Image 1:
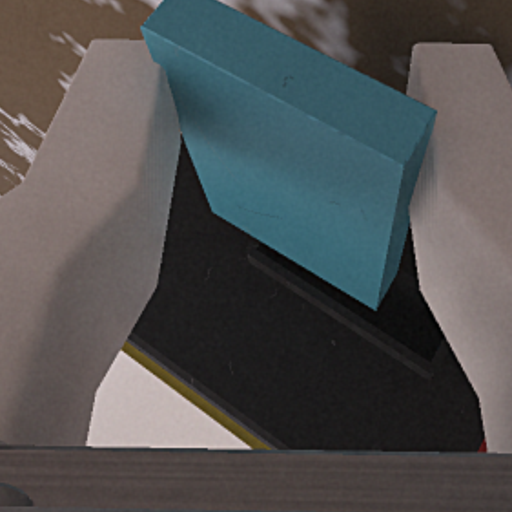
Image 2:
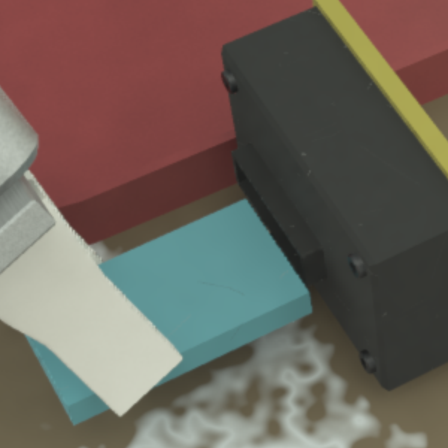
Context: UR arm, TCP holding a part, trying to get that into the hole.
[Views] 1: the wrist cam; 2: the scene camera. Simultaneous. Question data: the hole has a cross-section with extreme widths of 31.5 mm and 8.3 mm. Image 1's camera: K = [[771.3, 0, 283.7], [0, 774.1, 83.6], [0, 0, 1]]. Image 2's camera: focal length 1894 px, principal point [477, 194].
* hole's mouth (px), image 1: [353, 280]
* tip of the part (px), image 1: [302, 241]
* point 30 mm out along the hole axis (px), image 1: [358, 213]
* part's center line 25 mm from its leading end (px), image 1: [295, 180]
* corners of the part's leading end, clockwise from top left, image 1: [235, 179], [397, 272], [375, 311], [212, 212]
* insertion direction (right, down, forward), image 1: [0.06, 0.49, 0.87]
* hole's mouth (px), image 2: [268, 218]
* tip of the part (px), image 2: [279, 254]
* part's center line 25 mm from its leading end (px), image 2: [171, 304]
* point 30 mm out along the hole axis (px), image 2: [140, 276]
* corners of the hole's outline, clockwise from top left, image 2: [234, 158], [300, 256], [303, 280], [238, 182]
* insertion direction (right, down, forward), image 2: [0.86, -0.40, 0.31]
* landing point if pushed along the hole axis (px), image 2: [288, 249]
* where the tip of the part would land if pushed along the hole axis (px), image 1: [302, 246]
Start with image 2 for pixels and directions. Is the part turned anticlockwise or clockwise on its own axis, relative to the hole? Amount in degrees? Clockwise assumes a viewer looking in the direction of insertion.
2° anticlockwise
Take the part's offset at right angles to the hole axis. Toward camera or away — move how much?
5.6 mm away from the camera.
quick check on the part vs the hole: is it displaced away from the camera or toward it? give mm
toward the camera, 5.6 mm
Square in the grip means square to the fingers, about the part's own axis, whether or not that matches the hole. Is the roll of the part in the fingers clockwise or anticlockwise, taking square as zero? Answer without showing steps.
clockwise
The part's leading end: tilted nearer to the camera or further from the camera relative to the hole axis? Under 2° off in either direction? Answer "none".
none
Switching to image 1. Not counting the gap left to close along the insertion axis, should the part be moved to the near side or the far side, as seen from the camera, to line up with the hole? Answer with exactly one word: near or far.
near
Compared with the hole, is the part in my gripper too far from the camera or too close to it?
It's too far from the camera.
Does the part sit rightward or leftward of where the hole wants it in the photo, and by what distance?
Leftward, 7.9 mm
